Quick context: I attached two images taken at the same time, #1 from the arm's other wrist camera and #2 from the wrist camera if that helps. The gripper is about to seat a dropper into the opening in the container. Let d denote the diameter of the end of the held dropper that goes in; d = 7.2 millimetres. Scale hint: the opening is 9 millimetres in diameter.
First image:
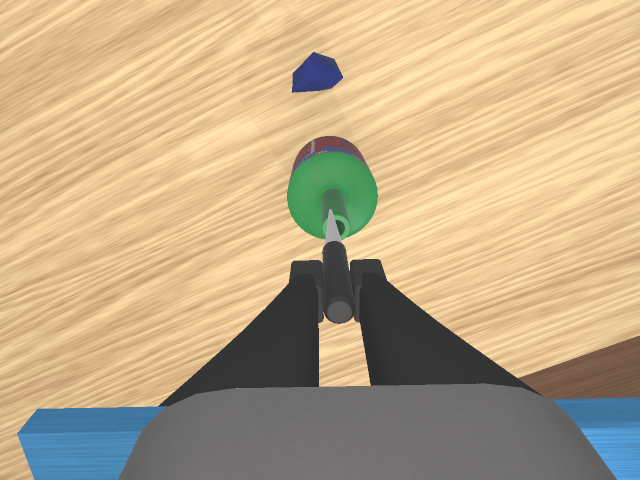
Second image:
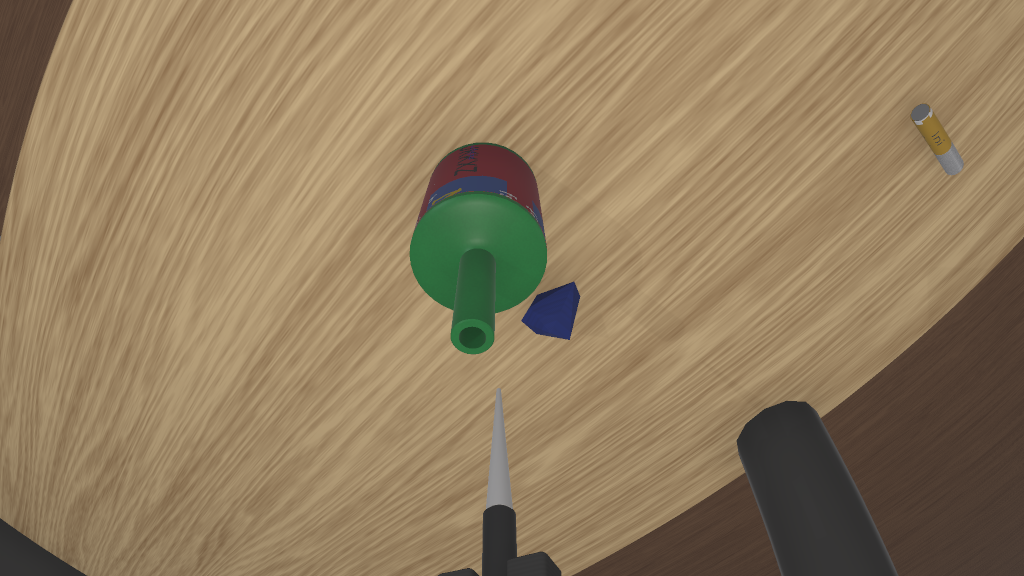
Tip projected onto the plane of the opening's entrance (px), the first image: [329, 202]
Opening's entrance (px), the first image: [336, 228]
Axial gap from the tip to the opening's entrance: 13.0 mm
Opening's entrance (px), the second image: [472, 337]
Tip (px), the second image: [498, 389]
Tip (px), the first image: [330, 210]
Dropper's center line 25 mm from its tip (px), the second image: [499, 447]
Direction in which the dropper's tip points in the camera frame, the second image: [-0.01, -0.54, 0.84]
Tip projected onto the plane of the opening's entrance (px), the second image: [498, 364]
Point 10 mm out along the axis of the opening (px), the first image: [337, 235]
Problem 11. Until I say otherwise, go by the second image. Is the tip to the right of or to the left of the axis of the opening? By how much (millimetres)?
9.1 mm right
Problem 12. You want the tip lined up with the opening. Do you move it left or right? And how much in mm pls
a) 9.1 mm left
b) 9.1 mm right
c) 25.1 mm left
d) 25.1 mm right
a
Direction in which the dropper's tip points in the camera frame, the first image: [0.00, -0.37, 0.93]
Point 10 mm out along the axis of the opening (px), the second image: [471, 356]
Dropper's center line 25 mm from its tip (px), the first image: [332, 229]
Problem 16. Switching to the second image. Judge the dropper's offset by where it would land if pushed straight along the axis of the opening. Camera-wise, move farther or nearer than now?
Nearer
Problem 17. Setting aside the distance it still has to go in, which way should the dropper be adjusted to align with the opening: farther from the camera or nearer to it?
Nearer
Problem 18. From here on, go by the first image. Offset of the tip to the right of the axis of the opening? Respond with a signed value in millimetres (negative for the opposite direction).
-1.8
